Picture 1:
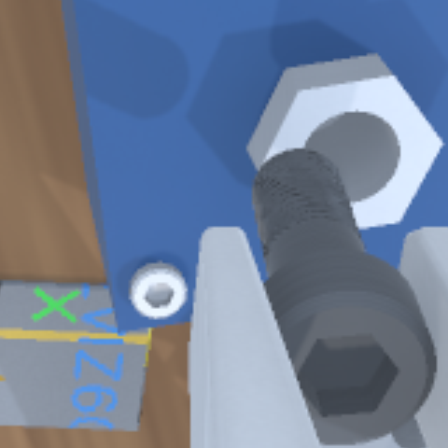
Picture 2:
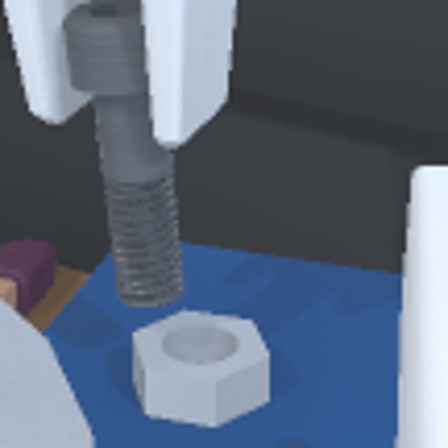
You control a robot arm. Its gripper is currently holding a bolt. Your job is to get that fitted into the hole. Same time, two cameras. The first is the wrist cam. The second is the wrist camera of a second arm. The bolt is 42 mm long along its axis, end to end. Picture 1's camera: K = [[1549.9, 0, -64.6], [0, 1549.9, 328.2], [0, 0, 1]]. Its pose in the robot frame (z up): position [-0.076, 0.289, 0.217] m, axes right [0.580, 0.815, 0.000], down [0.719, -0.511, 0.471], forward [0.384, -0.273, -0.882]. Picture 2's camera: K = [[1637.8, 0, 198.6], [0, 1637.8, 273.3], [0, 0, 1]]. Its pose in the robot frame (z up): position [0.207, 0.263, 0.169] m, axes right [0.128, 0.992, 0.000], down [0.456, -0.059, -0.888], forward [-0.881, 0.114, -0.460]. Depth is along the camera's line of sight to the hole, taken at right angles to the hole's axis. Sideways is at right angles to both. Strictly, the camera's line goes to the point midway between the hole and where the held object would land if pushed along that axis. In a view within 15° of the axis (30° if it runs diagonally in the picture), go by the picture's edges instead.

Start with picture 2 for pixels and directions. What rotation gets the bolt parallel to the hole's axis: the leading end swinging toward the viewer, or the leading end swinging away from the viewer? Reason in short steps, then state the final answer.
If it were straight, the bolt would be seen about 62° from end-on
It's seen about 65° from end-on
Its rear end leans 65 - 62 = 3° away from the viewer, so its leading end points toward the viewer
Answer: Away
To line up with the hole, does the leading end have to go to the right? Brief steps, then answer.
Leading end at [151, 293], hole at [200, 344]
Gap along the axis ≈ 6.7 mm
Pushed straight in, it lands at [151, 334]
Its miss has a component of 48.1 px to the left
Scale that way ≈ 6.95 px/mm
Offset = 48.1 / 6.95 = 6.9 mm
Answer: Yes
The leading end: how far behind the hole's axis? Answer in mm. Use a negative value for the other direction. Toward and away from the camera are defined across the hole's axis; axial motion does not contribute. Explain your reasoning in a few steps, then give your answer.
Picture 2: leading end at [151, 293], hole at [200, 344]
Picture 1: leading end at [296, 188], hole at [350, 158]
Let g be the gap along the axis, d the offset away from picture 2's camera, and s the offset to the right in picture 2
s ≈ -6.9 mm
In picture 2 it looks 7.2 mm out along the axis: 0.87 g + 0.5 d + 0.01 s = 7.2
In picture 1 it looks -0.2 mm out along the axis: 0.44 g - 0.89 d + 0.1 s = -0.2
Solving: g = 6.8 mm, d = 2.8 mm
Answer: +2.8
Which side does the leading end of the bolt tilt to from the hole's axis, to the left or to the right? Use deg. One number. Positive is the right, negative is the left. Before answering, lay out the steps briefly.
Leading end at [151, 293]
30 mm back along its center line: [128, 93]
If it were straight, that would be at [148, 96]
The difference has a component of 19.4 px to the left
At about 7.43 px/mm, that's 19.4 / 7.43 = 2.6 mm
Its rear end leans asin(2.6 / 30) = 5° that way, so its leading end points to the right
Answer: +5
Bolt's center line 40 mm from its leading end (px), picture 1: [343, 365]
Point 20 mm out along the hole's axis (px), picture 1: [396, 231]
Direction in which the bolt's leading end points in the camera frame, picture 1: [0.10, -0.47, 0.88]
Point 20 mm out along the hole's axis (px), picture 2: [200, 217]
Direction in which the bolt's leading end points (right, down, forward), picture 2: [0.09, 0.91, 0.41]
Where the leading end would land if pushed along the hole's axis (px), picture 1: [284, 165]
